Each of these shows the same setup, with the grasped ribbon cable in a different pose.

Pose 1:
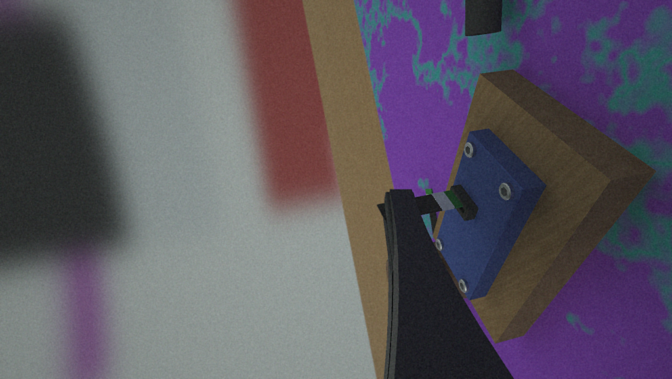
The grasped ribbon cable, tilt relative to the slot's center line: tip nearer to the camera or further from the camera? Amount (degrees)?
further, 3 degrees
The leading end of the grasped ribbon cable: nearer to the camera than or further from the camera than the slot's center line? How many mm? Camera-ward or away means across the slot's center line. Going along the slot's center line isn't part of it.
nearer, 5 mm
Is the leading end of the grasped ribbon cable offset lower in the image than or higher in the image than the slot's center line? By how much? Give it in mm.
higher, 2 mm
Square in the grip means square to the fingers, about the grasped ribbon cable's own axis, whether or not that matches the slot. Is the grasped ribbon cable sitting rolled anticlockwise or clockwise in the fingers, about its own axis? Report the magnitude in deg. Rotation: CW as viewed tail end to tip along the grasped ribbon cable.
0 degrees

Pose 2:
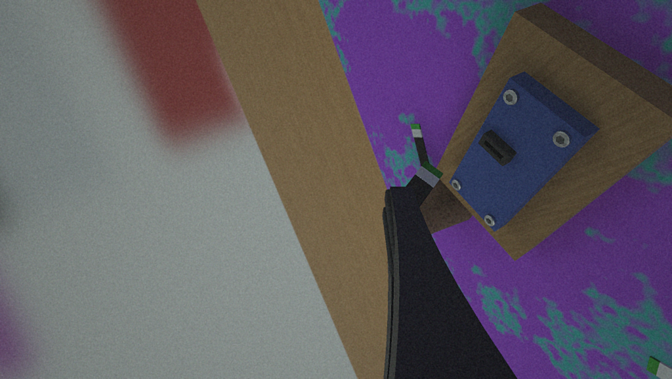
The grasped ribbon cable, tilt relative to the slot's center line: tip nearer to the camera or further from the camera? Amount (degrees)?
further, 9 degrees
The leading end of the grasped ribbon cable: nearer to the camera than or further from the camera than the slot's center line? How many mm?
further, 9 mm
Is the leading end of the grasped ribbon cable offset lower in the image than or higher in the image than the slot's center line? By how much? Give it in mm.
higher, 5 mm
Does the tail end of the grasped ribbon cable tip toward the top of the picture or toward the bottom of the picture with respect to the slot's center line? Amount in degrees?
down, 20 degrees
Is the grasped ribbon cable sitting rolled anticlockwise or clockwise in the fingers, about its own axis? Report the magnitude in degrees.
clockwise, 20 degrees

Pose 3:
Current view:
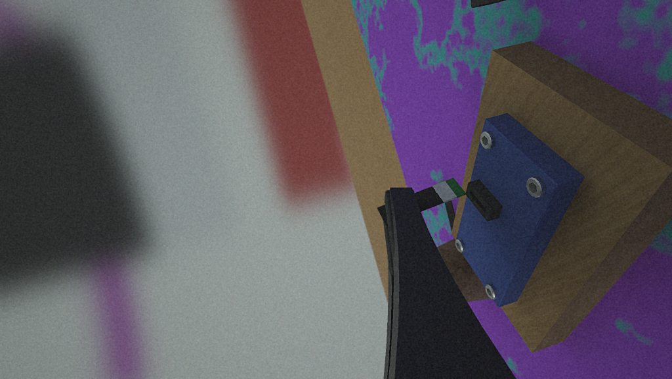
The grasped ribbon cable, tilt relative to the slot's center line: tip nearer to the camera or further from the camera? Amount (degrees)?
nearer, 7 degrees
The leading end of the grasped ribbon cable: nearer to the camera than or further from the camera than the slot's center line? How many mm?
further, 9 mm
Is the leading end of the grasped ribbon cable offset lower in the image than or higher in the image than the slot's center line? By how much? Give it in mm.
higher, 8 mm
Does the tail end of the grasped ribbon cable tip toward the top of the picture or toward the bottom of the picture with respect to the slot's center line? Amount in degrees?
down, 5 degrees
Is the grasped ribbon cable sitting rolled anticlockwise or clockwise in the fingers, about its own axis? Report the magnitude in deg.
0 degrees

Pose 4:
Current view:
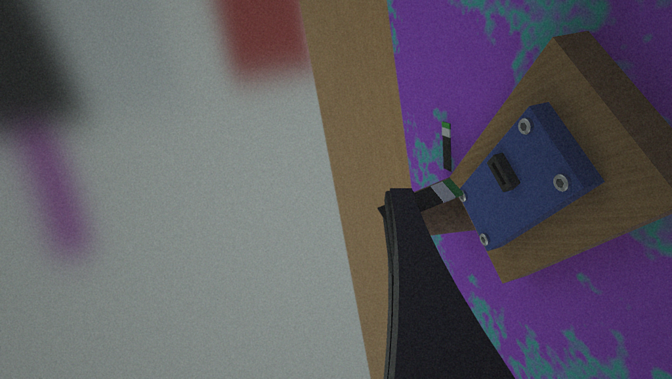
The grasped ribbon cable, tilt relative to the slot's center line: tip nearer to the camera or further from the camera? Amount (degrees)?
nearer, 2 degrees
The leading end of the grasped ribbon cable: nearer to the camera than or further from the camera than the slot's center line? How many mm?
nearer, 2 mm
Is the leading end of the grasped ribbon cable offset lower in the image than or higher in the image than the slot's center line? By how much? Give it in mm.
lower, 1 mm
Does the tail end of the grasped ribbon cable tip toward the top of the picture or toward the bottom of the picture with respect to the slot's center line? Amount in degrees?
down, 7 degrees
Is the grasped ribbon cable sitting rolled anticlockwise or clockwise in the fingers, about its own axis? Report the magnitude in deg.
clockwise, 1 degree

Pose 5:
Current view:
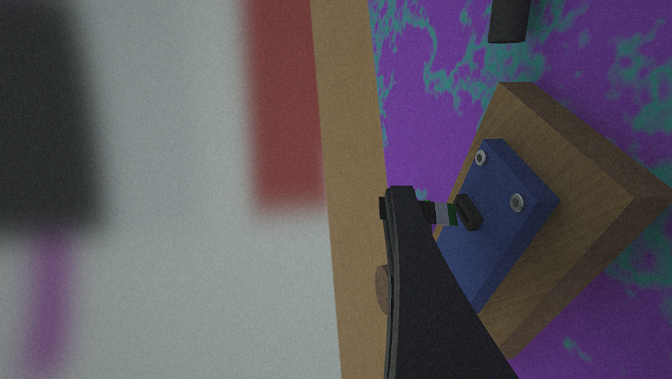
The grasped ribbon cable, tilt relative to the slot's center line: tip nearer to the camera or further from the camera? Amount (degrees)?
further, 2 degrees
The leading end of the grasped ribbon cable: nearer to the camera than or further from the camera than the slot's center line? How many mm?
further, 1 mm
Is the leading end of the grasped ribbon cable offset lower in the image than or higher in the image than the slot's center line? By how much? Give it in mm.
lower, 1 mm
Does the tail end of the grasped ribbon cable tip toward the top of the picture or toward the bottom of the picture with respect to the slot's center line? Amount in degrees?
up, 9 degrees
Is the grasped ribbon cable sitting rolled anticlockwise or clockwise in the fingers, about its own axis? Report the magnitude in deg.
clockwise, 25 degrees

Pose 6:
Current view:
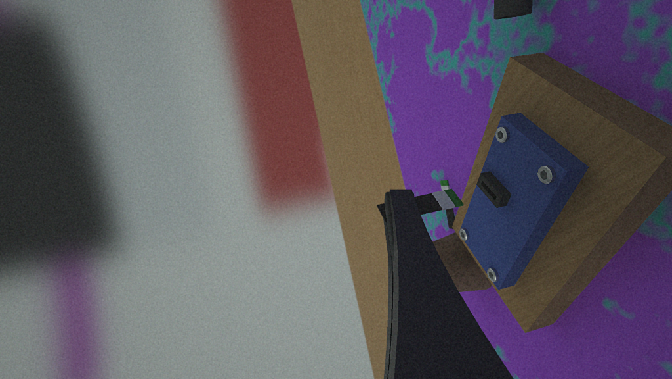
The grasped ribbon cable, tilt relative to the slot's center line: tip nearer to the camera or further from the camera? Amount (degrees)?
0 degrees
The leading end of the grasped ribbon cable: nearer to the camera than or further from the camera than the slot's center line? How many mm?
0 mm
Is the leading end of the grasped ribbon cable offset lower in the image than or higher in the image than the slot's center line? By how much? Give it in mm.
0 mm
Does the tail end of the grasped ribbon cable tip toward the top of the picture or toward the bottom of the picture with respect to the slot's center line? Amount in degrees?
0 degrees
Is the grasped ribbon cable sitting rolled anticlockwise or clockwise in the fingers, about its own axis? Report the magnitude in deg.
0 degrees

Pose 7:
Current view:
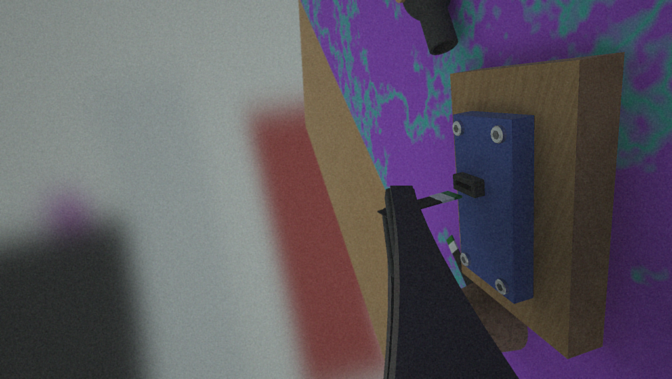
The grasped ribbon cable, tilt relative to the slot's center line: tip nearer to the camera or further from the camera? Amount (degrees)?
further, 5 degrees
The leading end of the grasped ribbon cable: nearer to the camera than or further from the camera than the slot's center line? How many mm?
further, 3 mm
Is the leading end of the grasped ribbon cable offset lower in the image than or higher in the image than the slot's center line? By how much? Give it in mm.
lower, 3 mm
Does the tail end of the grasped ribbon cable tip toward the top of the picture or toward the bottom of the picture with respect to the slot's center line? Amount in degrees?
down, 2 degrees
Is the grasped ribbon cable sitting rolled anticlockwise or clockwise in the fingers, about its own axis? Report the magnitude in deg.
anticlockwise, 29 degrees

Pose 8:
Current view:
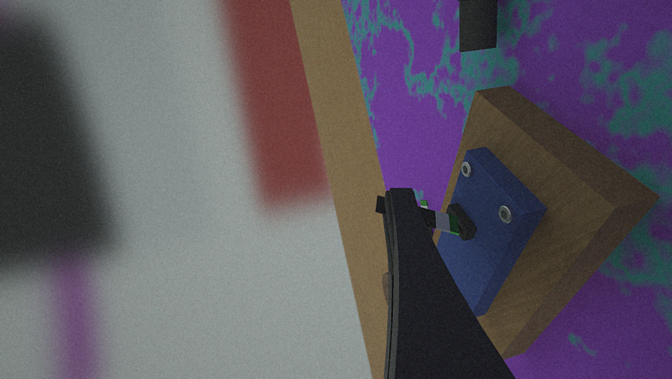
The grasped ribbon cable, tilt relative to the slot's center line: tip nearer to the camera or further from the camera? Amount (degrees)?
nearer, 6 degrees
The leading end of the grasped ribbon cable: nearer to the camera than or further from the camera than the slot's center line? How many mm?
nearer, 7 mm
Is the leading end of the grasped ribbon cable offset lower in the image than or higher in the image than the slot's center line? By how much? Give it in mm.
lower, 2 mm
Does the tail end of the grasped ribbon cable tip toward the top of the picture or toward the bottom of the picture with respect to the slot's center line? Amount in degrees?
up, 28 degrees
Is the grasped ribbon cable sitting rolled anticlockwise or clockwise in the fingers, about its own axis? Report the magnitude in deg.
anticlockwise, 3 degrees
